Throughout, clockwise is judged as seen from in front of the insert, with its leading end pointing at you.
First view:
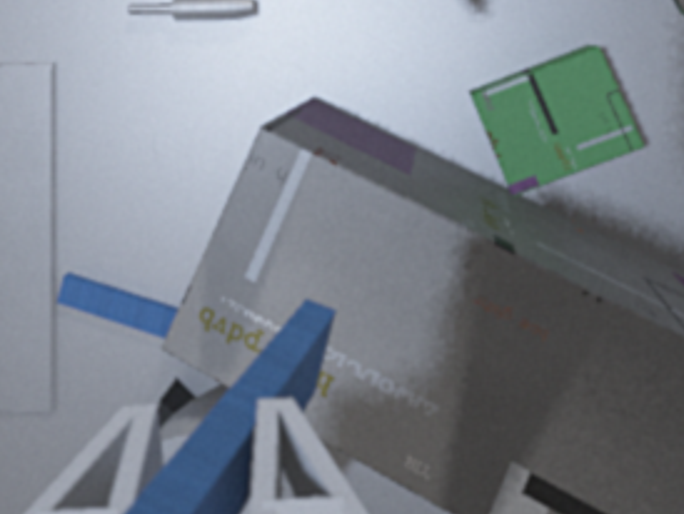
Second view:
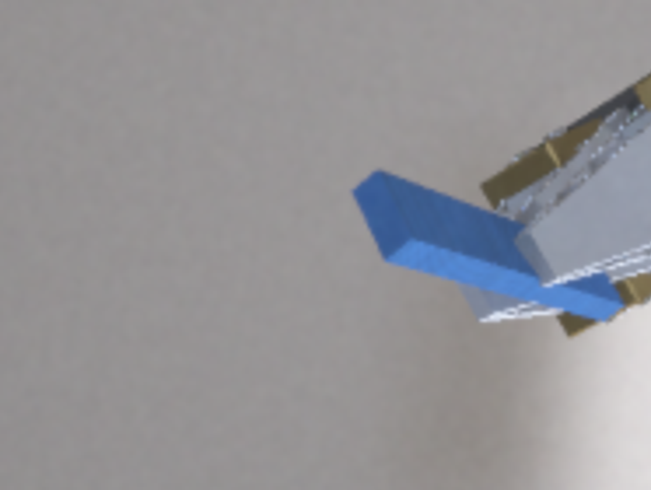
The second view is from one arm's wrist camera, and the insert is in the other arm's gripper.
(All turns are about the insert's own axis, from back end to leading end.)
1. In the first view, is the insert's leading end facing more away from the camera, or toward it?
away
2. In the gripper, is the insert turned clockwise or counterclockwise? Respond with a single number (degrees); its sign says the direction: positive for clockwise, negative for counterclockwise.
-18
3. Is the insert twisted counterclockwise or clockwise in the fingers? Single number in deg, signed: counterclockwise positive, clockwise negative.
18
